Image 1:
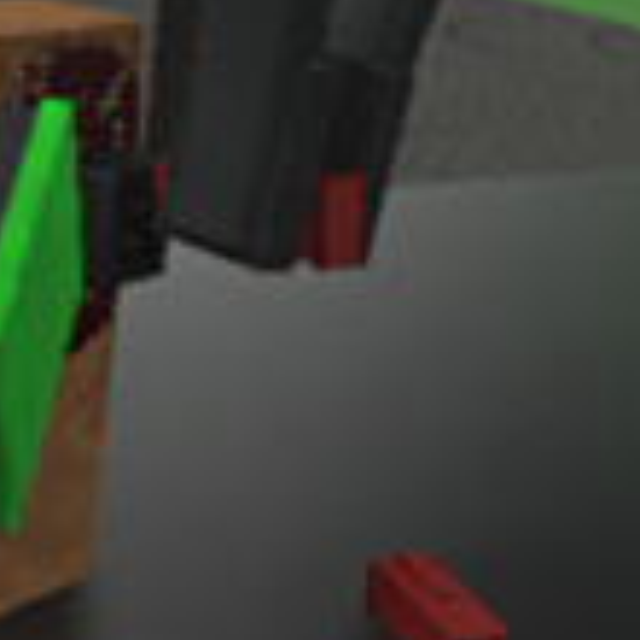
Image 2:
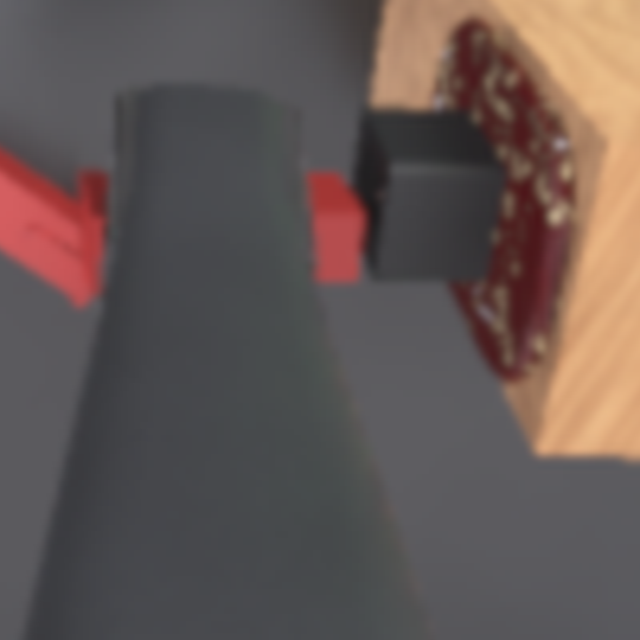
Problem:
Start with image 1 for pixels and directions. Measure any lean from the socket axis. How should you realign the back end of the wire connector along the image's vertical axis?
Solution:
Tilt it down
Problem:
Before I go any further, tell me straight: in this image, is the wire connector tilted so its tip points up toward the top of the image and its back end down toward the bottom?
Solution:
No
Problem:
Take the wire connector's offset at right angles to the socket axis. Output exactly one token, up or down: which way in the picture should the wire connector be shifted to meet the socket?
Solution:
down
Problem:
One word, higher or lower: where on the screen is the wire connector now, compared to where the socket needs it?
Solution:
higher
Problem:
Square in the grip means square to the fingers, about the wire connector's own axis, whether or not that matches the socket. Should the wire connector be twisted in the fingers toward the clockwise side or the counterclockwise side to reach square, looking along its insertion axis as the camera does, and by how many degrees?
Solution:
the clockwise side, 9 degrees
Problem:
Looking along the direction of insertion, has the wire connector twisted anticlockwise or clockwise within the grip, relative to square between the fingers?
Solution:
anticlockwise
